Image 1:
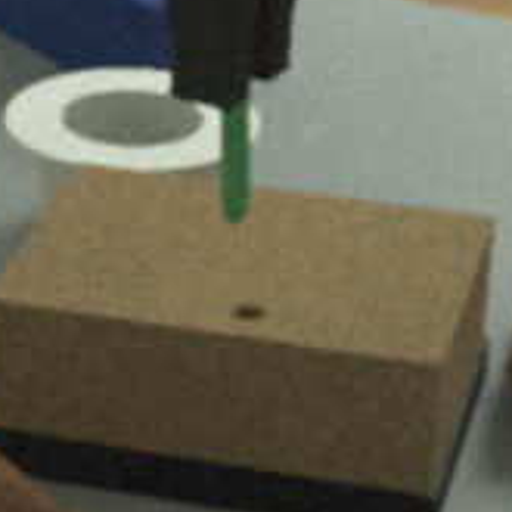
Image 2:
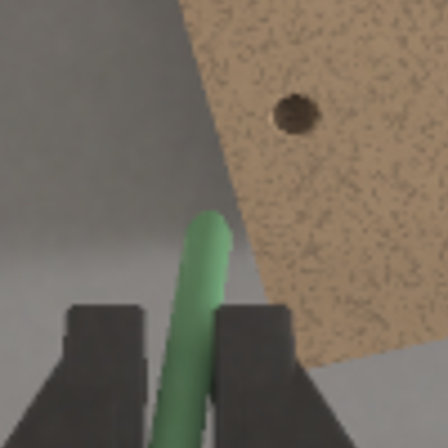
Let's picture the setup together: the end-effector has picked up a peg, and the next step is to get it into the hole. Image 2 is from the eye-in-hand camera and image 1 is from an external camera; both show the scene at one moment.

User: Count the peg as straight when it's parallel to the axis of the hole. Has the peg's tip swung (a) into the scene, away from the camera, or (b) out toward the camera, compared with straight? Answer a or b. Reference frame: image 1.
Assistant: a

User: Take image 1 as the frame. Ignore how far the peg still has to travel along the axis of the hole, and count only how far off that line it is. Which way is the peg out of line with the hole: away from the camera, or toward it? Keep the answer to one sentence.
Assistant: It is out of line toward the camera.

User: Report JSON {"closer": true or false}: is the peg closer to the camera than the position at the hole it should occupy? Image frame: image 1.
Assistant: {"closer": true}

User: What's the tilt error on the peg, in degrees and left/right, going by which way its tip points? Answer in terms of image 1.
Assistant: 2° right

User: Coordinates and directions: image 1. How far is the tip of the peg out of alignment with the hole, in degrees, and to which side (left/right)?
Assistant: 2 degrees, right

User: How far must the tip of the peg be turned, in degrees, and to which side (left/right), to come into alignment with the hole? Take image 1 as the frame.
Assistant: 2 degrees, left

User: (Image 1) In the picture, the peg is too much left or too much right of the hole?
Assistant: Too much left

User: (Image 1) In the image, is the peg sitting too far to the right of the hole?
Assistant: No

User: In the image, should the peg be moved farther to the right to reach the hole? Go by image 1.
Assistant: Yes
